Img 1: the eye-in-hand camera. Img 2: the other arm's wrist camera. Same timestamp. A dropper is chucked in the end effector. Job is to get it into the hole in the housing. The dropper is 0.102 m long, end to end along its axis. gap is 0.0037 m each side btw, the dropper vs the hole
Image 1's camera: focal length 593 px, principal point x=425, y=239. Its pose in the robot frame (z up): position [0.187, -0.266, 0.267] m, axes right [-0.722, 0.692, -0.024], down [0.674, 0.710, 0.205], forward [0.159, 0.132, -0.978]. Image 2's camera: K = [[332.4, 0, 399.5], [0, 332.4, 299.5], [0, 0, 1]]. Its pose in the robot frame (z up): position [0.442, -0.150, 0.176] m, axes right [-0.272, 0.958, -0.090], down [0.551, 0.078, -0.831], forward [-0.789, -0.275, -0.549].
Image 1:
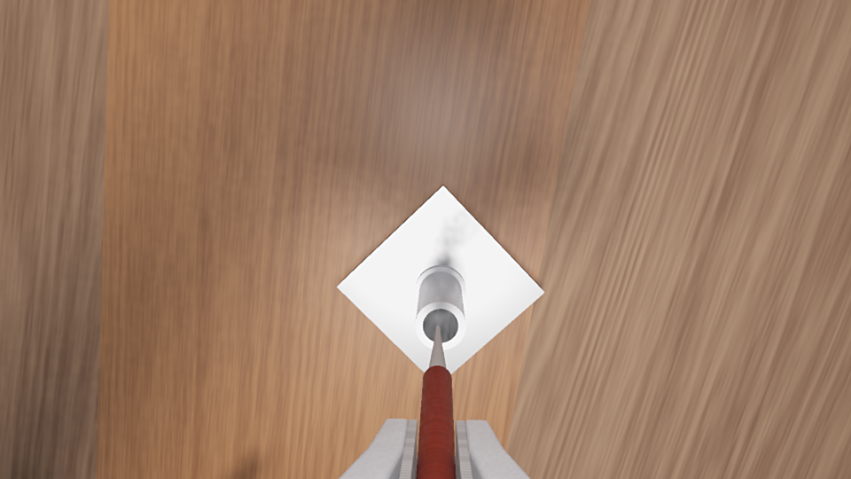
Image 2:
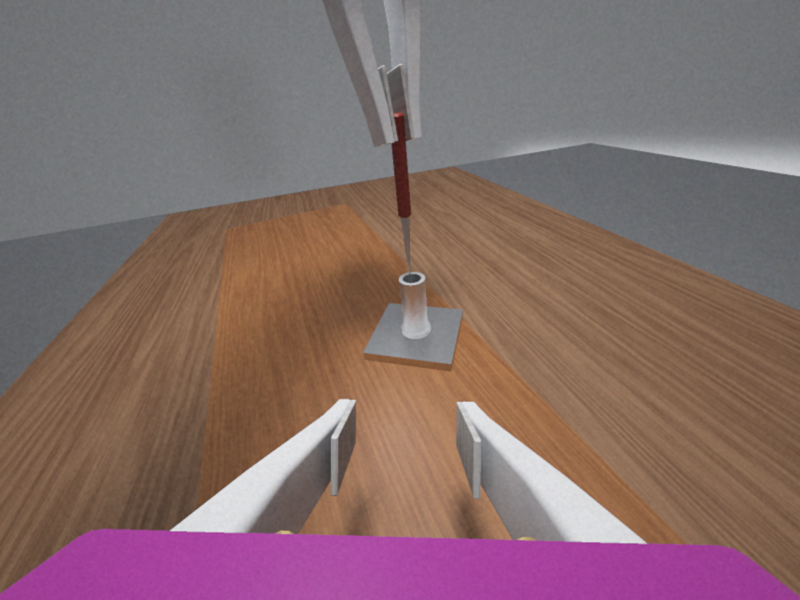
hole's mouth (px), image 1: x=440, y=326
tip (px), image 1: x=438, y=327
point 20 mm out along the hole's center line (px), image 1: x=440, y=346
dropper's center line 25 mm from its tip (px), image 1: x=437, y=353
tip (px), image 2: x=409, y=273
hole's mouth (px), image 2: x=411, y=278
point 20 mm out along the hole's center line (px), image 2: x=409, y=253
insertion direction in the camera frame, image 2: [0.09, 0.83, 0.55]
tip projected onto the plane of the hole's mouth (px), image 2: x=410, y=278
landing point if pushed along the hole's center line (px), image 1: x=438, y=323
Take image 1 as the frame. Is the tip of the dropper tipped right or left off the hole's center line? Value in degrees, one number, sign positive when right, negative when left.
0
